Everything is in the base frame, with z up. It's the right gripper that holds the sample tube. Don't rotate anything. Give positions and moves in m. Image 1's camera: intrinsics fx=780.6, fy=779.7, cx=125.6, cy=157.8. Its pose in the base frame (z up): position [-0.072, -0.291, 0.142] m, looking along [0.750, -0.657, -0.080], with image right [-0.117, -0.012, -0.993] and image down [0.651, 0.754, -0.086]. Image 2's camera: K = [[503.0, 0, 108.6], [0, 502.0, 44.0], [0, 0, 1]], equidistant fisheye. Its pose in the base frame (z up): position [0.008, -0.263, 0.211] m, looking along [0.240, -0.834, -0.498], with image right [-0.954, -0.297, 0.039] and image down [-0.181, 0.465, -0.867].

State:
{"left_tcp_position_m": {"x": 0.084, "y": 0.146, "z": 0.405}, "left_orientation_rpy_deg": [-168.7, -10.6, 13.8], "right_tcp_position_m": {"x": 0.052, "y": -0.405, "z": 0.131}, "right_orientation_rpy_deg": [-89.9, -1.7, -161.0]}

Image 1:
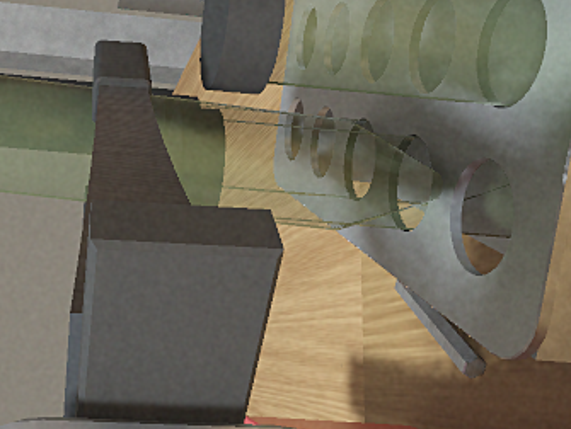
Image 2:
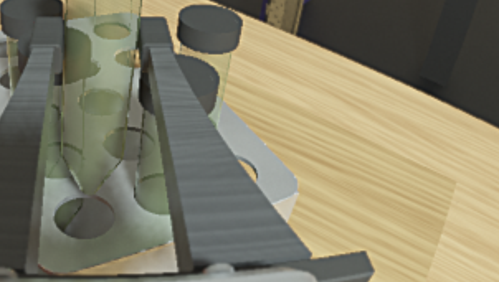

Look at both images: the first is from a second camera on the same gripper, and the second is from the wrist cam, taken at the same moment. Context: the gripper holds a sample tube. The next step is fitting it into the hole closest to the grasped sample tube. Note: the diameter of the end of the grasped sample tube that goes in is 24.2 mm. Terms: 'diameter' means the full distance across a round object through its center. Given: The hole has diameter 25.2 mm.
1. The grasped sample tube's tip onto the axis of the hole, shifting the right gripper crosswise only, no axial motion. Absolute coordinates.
{"x": 0.051, "y": -0.397, "z": 0.131}
